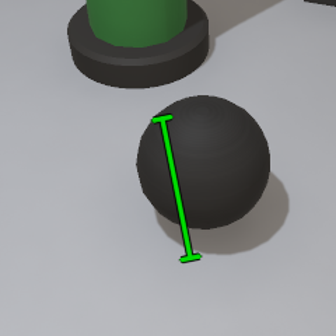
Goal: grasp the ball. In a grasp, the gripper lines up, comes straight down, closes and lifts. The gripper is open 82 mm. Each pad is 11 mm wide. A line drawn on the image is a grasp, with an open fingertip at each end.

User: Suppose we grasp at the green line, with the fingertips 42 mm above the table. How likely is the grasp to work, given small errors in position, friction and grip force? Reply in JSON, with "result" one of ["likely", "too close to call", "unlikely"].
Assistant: {"result": "unlikely"}
